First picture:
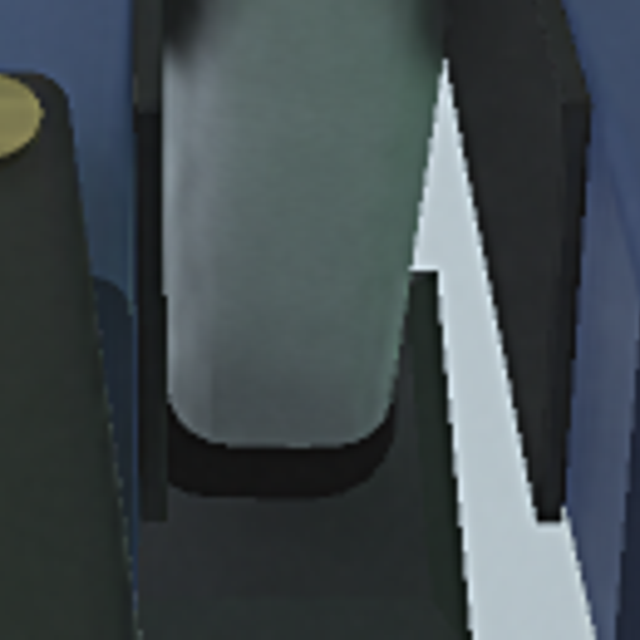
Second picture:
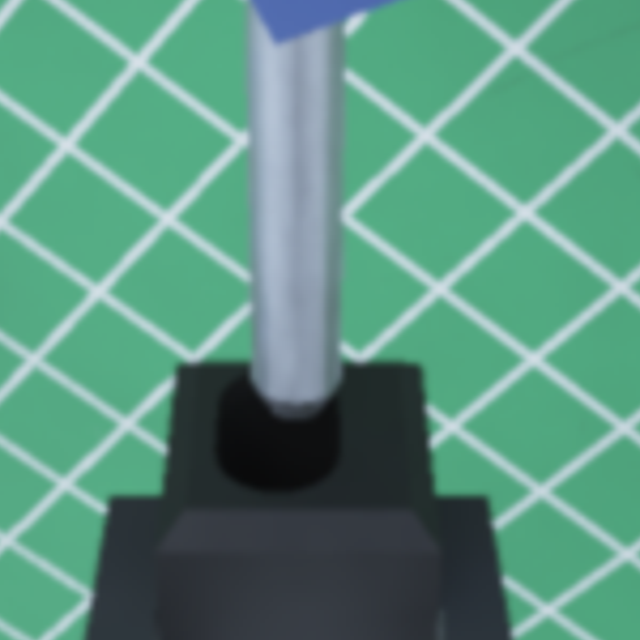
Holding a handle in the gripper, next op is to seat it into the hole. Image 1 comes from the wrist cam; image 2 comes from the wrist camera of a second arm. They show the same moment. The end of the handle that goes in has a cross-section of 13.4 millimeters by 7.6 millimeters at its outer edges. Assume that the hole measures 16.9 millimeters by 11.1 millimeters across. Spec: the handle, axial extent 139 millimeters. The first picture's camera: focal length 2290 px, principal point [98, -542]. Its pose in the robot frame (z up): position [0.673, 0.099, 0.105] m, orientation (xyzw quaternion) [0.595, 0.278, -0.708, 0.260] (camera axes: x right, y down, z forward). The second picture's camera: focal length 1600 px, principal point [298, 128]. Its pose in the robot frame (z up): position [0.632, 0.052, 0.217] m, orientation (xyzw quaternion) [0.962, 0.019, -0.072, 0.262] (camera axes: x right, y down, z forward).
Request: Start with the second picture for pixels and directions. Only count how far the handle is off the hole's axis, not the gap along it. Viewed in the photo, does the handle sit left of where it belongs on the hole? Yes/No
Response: No

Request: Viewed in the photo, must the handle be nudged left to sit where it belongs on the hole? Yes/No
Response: Yes

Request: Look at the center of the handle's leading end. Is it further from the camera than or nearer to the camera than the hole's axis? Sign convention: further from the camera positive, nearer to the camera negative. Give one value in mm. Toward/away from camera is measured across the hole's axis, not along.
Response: 0.8

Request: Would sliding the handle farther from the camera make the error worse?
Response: Yes

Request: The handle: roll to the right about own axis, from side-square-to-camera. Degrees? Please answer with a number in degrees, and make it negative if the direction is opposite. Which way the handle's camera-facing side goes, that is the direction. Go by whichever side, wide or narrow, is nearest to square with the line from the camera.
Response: 0
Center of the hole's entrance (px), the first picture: [261, 406]
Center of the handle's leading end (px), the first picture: [277, 408]
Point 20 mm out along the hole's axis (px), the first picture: [269, 257]
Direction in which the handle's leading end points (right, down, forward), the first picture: [0.02, 0.71, 0.70]
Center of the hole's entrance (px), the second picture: [278, 427]
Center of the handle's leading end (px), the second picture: [296, 389]
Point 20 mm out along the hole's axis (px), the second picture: [276, 239]
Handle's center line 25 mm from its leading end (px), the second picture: [296, 144]
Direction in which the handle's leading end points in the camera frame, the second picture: [0.00, 0.87, 0.50]
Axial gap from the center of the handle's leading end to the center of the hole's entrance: 3.6 mm
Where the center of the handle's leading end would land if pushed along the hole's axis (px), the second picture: [296, 421]
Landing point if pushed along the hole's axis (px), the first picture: [275, 433]

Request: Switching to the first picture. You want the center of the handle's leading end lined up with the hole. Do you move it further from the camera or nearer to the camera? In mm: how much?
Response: Further, 1.5 mm

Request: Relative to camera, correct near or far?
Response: Far
